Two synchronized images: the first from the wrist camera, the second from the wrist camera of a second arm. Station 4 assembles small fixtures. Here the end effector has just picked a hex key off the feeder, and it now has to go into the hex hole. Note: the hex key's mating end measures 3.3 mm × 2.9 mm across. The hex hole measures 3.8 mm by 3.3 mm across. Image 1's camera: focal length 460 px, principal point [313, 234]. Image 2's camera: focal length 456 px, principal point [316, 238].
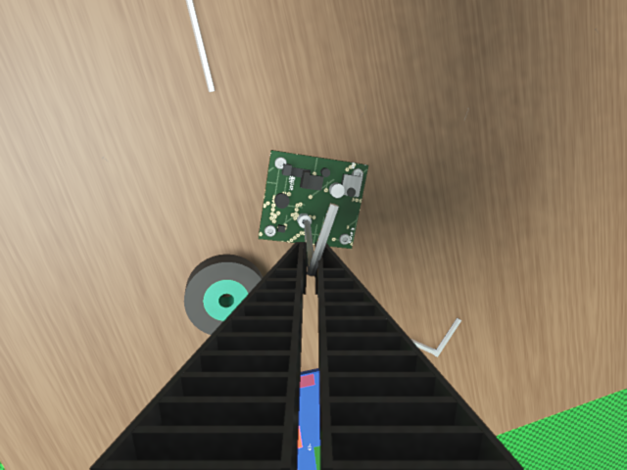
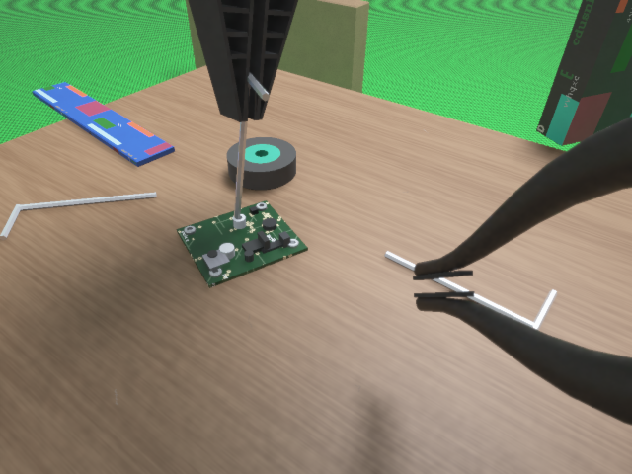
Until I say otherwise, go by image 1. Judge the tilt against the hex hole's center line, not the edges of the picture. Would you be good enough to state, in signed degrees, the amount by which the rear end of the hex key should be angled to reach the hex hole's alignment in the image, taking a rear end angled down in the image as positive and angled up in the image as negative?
+2°

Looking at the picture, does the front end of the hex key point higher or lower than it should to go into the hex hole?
lower

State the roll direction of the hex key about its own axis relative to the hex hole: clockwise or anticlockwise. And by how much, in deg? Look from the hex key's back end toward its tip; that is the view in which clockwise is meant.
Unclear from this view: somewhere between 26° clockwise and 12° anticlockwise. A closer look or another angle would help.

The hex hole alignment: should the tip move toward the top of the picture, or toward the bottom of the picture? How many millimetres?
Up, 0.4 mm

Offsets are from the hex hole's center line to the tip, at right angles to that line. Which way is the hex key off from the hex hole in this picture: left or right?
right

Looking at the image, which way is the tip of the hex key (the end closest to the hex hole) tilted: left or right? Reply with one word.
right
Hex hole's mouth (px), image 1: [305, 221]
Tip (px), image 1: [306, 222]
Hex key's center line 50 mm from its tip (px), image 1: [309, 251]
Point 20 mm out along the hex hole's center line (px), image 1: [312, 233]
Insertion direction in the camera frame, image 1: [-0.20, -0.29, 0.94]
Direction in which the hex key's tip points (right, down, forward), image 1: [-0.04, -0.26, 0.96]
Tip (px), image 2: [237, 217]
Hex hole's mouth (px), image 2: [239, 217]
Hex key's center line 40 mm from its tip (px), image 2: [242, 146]
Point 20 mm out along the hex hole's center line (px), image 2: [235, 185]
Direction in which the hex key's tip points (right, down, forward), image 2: [-0.16, 0.80, 0.57]
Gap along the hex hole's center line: 0.4 mm
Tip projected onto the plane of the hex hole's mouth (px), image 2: [237, 218]
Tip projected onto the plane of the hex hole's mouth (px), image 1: [306, 222]

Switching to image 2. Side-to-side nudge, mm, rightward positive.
1.0 mm

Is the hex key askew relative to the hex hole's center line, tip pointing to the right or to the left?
Left

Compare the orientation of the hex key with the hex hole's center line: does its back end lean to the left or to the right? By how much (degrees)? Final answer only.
Right, 9°
